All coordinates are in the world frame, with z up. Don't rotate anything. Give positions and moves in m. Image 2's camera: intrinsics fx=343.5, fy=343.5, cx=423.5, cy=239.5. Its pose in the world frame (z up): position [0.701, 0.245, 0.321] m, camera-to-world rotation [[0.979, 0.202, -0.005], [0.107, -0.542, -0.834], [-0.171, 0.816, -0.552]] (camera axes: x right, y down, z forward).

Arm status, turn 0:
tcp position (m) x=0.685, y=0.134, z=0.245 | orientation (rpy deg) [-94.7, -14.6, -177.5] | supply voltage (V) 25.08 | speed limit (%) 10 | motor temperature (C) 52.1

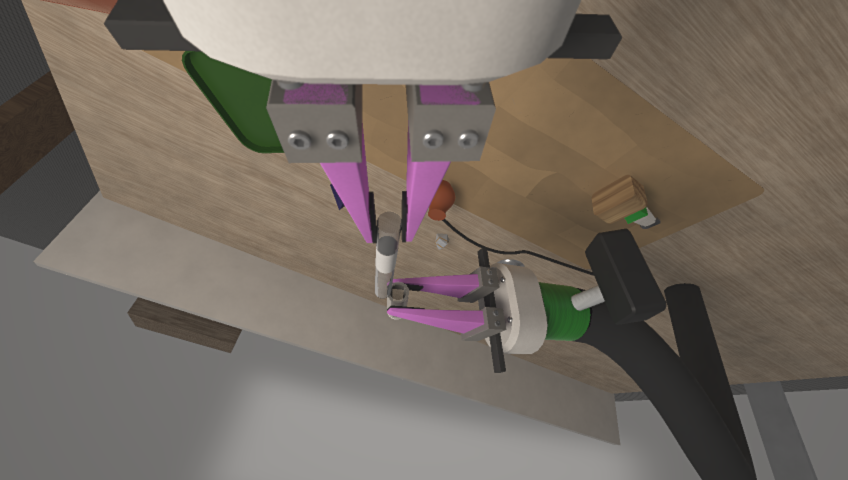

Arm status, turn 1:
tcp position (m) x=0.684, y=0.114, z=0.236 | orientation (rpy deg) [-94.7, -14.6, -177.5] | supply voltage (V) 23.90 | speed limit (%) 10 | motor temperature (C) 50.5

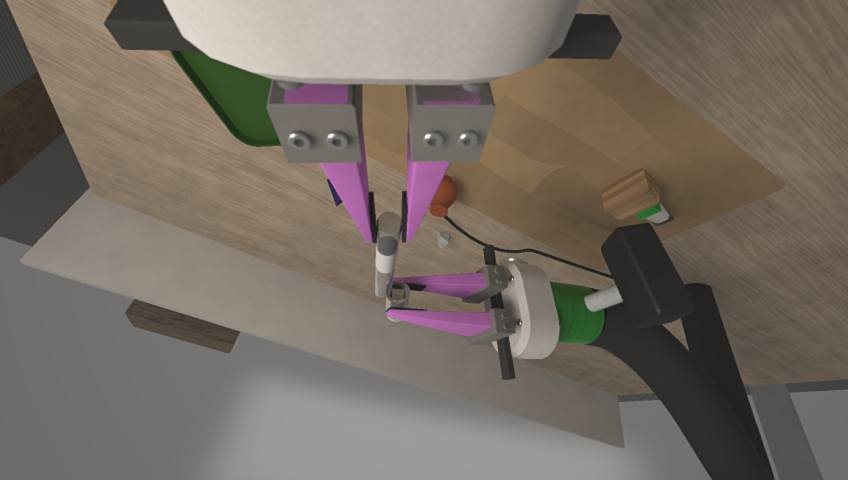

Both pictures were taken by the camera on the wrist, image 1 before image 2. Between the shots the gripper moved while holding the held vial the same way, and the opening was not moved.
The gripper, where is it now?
x=0.684, y=0.114, z=0.236
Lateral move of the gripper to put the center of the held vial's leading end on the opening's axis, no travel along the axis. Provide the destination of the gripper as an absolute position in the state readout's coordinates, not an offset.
x=0.694, y=0.114, z=0.234
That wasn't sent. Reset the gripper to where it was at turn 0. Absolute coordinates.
x=0.685, y=0.134, z=0.245
